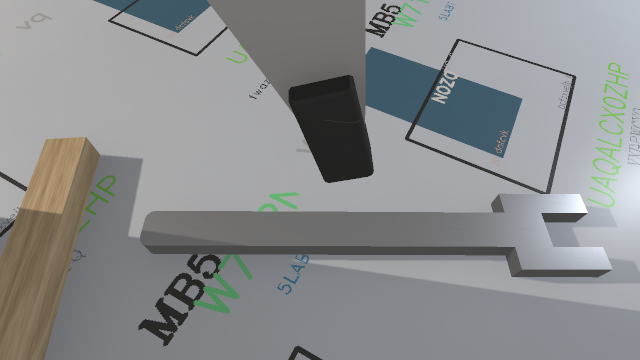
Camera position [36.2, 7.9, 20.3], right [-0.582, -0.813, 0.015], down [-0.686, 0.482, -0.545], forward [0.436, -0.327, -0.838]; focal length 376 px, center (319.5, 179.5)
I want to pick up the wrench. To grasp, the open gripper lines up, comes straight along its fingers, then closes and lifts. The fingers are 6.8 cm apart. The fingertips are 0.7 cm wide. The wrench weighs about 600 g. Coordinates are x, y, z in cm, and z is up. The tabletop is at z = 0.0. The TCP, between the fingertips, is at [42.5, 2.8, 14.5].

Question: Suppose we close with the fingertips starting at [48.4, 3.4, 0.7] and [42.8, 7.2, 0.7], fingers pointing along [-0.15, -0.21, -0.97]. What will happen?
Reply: It swings in the fingers, since they grip too far from its center of mass.
